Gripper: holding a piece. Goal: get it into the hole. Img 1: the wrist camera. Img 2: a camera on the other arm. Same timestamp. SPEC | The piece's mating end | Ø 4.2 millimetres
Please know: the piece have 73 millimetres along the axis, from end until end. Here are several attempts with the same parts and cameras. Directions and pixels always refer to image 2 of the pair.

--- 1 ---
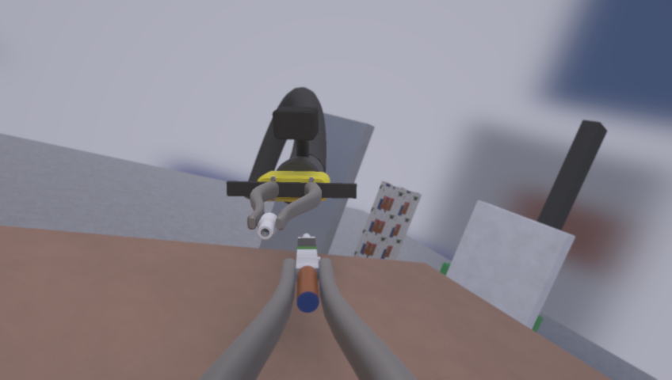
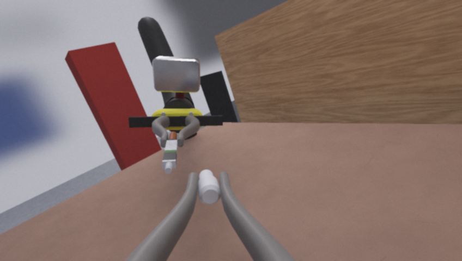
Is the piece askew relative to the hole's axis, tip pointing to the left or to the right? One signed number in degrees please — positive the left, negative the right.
0

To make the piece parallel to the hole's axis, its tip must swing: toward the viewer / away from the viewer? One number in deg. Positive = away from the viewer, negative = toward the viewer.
-3

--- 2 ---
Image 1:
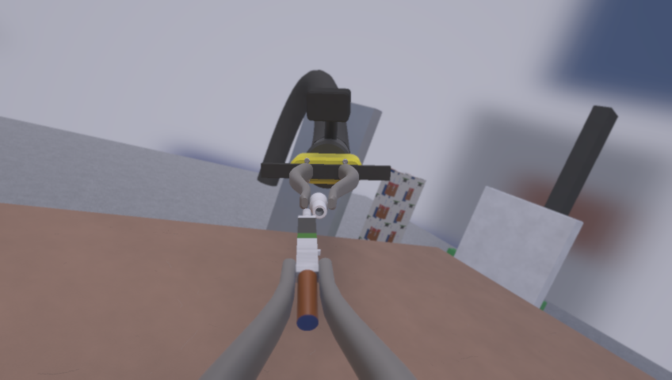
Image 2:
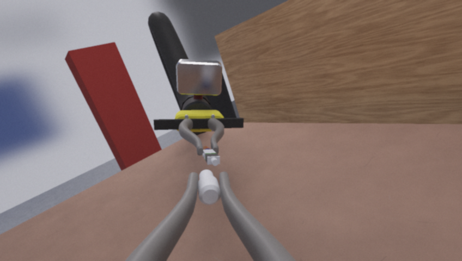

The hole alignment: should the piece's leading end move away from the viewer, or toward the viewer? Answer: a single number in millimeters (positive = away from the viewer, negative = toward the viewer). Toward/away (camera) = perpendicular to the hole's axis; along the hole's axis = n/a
1.6

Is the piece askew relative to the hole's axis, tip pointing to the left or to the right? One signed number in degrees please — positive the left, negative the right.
-3

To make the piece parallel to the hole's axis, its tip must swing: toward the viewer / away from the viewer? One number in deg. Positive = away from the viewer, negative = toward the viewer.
11

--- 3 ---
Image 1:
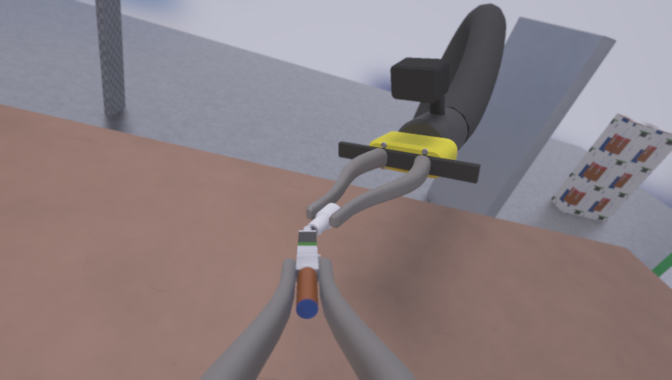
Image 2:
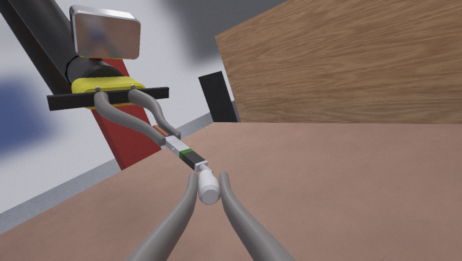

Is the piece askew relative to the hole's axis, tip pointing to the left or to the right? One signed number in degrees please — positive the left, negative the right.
-28

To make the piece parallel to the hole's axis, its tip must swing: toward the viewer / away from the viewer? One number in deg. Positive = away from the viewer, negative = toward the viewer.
-20

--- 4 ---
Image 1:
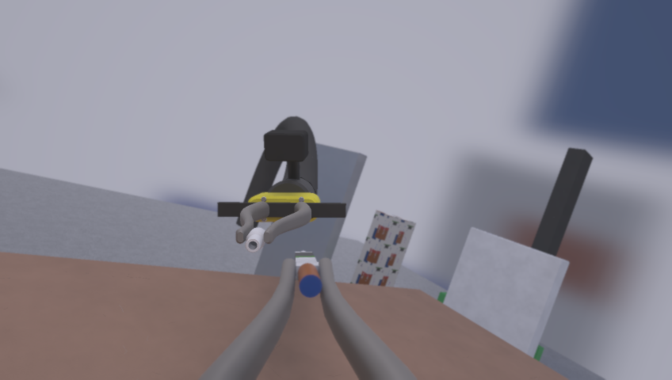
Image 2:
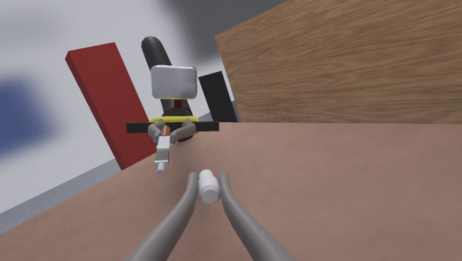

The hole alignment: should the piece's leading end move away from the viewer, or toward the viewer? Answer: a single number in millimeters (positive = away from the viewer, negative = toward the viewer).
-3.5

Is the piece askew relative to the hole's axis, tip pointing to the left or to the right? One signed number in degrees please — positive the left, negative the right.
-2

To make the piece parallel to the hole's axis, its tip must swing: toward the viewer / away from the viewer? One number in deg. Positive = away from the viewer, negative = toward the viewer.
-8

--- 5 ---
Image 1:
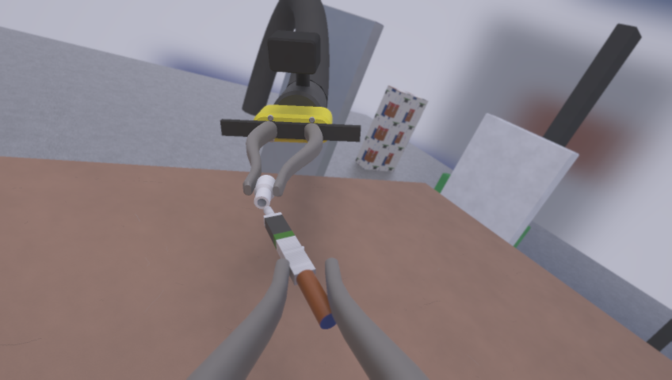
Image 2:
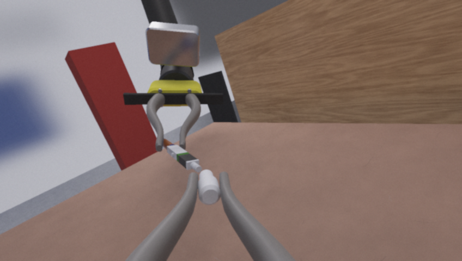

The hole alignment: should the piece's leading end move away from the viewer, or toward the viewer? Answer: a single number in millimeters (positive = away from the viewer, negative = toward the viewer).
1.3

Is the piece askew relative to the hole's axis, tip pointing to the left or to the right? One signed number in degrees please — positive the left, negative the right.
-21

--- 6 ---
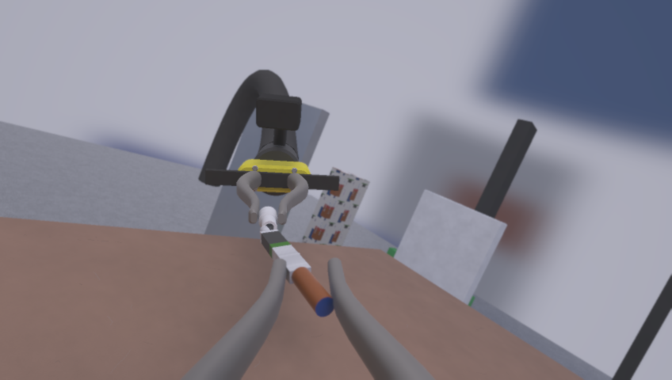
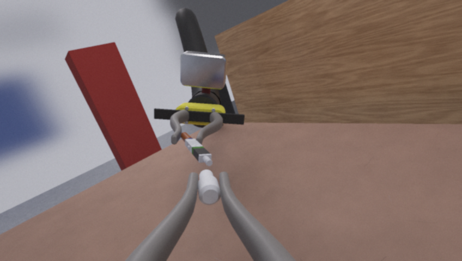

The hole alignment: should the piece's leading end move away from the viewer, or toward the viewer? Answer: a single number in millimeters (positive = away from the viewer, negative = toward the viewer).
2.3

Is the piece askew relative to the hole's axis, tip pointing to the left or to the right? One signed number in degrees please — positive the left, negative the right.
-13

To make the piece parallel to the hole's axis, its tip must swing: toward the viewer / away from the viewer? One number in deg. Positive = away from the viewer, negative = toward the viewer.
-3
